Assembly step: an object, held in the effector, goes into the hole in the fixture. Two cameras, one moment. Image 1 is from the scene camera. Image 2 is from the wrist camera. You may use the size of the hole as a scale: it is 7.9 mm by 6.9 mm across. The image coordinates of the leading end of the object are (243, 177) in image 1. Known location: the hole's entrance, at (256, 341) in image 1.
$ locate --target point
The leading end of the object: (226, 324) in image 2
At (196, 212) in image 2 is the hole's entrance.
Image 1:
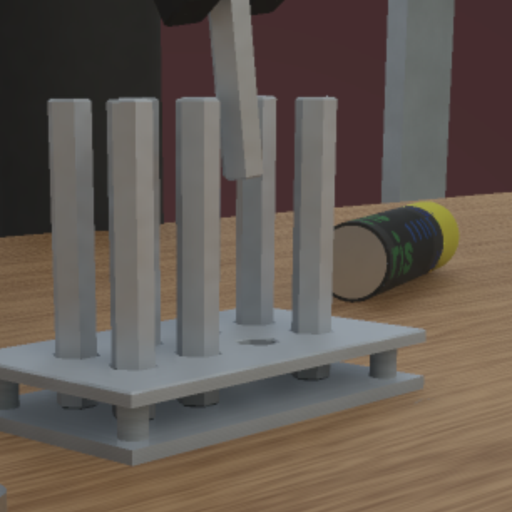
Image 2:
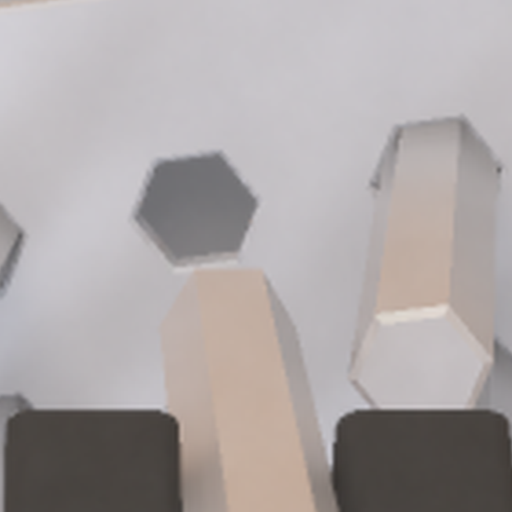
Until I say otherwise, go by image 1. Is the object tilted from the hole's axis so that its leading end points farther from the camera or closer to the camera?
Farther
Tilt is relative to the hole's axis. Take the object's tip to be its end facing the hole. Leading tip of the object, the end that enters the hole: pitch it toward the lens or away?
Toward the lens
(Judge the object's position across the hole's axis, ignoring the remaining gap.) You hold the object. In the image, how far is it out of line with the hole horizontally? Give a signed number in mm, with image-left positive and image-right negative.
+3 mm
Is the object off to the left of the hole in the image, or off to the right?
It's off to the left.
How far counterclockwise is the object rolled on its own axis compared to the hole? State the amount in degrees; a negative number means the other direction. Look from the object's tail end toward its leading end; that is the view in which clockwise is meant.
-10
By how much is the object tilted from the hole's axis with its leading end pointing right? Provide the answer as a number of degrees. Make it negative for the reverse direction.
+5
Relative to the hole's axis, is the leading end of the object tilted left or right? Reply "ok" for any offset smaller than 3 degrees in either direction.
Right
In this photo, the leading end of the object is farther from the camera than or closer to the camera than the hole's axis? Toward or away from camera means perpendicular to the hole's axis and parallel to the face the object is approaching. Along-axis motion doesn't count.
Closer
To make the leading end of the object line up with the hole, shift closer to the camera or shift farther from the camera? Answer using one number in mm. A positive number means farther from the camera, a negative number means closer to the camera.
+3
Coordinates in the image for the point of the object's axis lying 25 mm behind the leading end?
(229, 21)
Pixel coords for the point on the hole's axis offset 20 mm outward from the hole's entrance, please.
(258, 226)
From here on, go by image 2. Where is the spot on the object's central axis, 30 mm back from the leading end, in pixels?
(257, 501)
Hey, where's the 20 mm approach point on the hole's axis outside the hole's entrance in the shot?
(165, 297)
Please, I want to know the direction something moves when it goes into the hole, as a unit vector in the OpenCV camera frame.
[0.13, -0.29, 0.95]
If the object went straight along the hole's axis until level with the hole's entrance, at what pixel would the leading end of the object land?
(263, 198)
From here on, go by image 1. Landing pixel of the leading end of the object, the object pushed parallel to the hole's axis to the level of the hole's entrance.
(241, 344)
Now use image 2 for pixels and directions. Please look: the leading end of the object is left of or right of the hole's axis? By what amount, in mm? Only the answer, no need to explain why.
Right, 4 mm
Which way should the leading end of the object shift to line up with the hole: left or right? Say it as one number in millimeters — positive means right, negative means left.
-4
